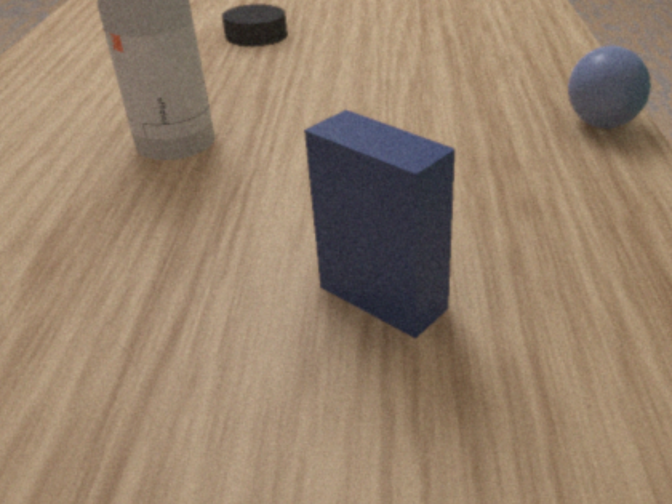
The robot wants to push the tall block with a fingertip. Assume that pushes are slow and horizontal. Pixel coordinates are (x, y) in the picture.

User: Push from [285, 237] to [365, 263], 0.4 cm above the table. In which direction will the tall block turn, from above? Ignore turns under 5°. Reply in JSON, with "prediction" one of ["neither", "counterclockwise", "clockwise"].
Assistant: {"prediction": "clockwise"}
